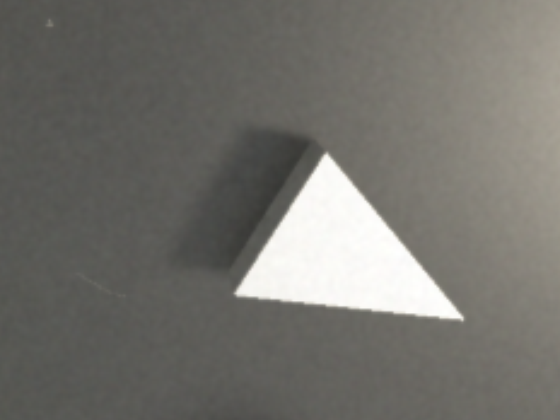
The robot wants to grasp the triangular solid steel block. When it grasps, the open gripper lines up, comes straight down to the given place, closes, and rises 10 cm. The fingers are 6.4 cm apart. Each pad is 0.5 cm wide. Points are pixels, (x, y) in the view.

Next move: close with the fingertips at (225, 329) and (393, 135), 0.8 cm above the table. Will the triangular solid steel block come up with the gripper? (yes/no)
yes
